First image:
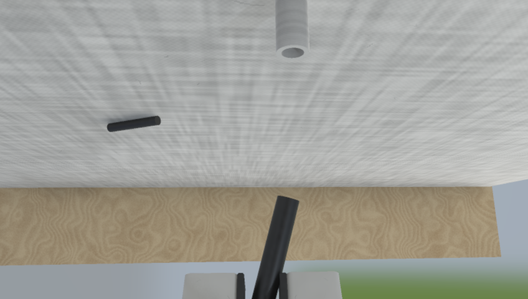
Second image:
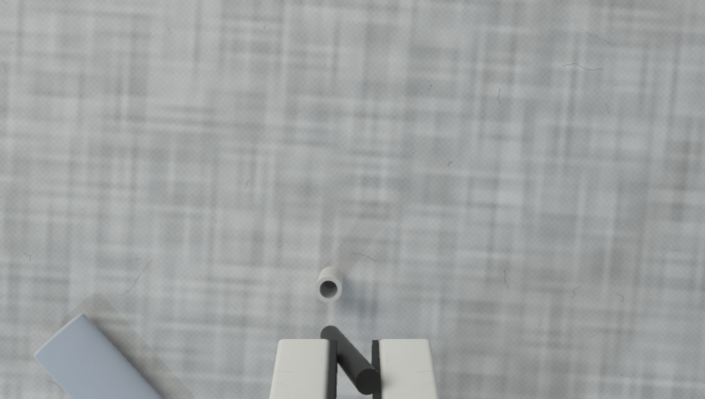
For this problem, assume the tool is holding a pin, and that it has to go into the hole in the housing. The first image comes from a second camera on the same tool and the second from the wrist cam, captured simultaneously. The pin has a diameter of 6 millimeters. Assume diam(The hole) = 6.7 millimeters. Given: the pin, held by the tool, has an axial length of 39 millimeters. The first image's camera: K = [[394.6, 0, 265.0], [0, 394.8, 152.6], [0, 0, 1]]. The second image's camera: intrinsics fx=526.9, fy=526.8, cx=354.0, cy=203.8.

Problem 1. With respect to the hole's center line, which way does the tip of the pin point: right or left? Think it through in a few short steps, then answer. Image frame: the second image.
Tip at (330, 335)
30 mm back along its center line: (357, 368)
If it were straight, that would be at (324, 372)
The difference has a component of 33.0 px right
At about 4.21 px/mm, that's 33.0 / 4.21 = 7.8 mm
Its rear end leans asin(7.8 / 30) = 15° that way, so its tip points left
=> left
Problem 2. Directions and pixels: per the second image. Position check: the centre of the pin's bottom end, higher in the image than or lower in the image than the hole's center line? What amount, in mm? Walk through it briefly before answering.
Tip at (330, 335), hole at (328, 289)
Gap along the axis ≈ 43.2 mm
Pushed straight in, it lands at (335, 301)
Its miss has a component of 11.8 px toward the bottom of the picture
Scale that way ≈ 2.64 px/mm
Offset = 11.8 / 2.64 = 4.5 mm
=> 4.5 mm lower
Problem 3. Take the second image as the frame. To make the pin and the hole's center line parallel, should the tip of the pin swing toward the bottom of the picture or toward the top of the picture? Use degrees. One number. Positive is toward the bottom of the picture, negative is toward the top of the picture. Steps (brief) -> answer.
Tip at (330, 335)
30 mm back along its center line: (357, 368)
If it were straight, that would be at (324, 372)
The difference has a component of 2.9 px toward the top of the picture
At about 4.14 px/mm, that's 2.9 / 4.14 = 0.7 mm
Its rear end leans asin(0.7 / 30) = 1° that way, so its tip points toward the bottom of the picture
=> -1
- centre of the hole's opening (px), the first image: (292, 53)
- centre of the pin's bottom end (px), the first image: (288, 198)
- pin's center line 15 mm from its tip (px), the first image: (274, 255)
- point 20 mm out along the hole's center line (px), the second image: (325, 301)
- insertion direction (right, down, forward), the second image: [0.00, -0.05, 1.00]
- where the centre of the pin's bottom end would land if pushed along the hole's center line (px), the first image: (284, 45)
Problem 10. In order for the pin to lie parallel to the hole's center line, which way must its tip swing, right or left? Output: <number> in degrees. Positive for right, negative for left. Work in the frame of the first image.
-15
